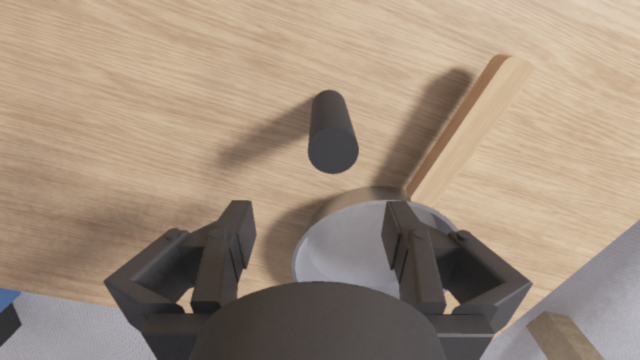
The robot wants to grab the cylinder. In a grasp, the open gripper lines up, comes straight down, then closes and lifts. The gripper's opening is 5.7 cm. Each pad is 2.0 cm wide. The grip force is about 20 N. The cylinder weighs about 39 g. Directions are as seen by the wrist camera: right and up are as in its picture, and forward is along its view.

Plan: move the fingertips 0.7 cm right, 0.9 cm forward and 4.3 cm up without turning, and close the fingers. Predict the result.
The fingers miss it, and close on air.

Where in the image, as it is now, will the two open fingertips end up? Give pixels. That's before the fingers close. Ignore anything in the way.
[273, 124] and [393, 125]

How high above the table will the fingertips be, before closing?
8.3 cm

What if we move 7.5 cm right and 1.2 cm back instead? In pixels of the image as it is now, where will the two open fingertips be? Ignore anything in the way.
[436, 222] and [580, 223]

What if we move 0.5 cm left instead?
[243, 218] and [372, 218]

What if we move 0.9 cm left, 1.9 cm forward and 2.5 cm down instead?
[247, 261] and [357, 262]

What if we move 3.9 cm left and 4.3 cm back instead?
[79, 239] and [281, 240]

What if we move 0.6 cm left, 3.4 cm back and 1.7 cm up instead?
[209, 179] and [389, 180]

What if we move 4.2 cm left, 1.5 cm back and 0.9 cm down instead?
[137, 245] and [284, 246]

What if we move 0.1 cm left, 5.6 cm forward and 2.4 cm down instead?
[274, 243] and [361, 243]

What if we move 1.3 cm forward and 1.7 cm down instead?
[260, 248] and [377, 248]
